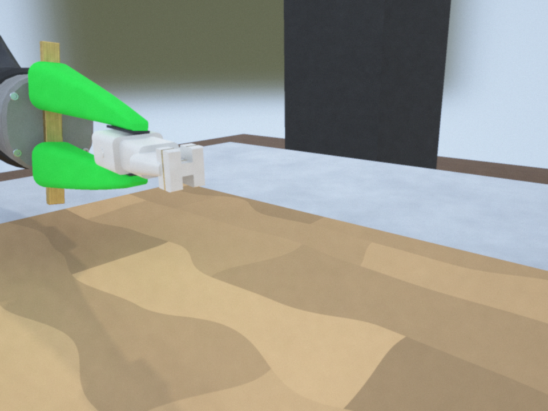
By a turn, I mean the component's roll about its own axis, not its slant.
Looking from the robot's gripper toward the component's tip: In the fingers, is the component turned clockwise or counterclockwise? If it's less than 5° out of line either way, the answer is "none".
clockwise
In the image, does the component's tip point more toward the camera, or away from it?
toward
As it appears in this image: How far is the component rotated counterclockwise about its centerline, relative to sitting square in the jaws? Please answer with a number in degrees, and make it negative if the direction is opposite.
+7
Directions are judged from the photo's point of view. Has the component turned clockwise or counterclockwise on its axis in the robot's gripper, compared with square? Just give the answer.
counterclockwise
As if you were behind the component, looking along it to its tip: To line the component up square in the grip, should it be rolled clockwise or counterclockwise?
counterclockwise
